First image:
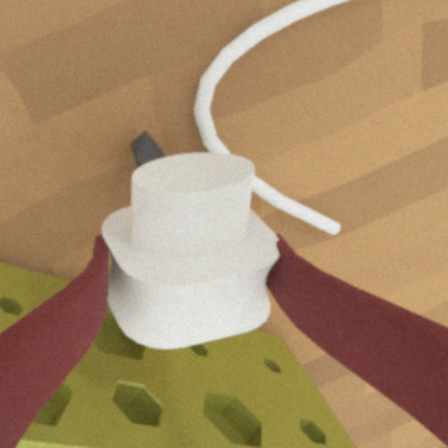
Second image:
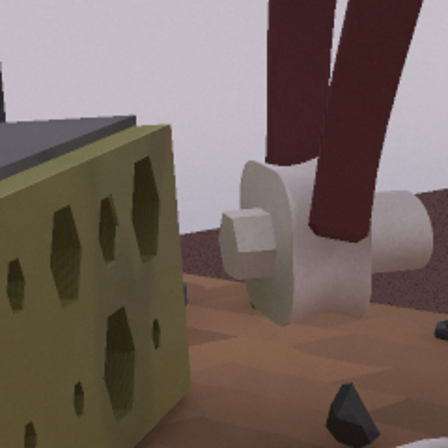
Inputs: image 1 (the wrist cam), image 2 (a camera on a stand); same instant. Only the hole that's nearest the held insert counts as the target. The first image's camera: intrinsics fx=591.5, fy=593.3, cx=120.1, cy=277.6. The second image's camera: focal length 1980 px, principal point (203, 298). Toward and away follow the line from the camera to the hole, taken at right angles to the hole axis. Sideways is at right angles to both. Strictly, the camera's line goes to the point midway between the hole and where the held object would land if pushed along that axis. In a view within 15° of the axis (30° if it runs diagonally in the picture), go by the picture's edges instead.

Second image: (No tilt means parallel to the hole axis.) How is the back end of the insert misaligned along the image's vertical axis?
Tilted up

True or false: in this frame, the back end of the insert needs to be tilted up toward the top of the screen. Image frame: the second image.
False

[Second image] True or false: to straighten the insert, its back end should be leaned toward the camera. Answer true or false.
true

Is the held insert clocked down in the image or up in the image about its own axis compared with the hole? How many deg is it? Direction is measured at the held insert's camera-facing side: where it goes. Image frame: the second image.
down, 3.6 deg

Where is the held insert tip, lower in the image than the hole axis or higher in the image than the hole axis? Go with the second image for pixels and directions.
lower

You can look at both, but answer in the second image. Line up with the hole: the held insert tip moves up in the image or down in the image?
up
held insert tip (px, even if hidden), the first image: (182, 321)
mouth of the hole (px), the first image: (138, 402)
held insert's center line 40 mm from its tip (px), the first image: (191, 202)
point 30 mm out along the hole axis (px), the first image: (187, 333)
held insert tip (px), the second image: (228, 245)
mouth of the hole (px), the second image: (109, 231)
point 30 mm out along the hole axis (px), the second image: (224, 226)
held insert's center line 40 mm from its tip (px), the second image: (378, 232)
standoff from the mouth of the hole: 30.5 mm
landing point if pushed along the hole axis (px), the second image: (110, 250)
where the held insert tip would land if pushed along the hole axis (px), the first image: (134, 391)

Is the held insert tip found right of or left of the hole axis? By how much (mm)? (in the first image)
left, 3.1 mm
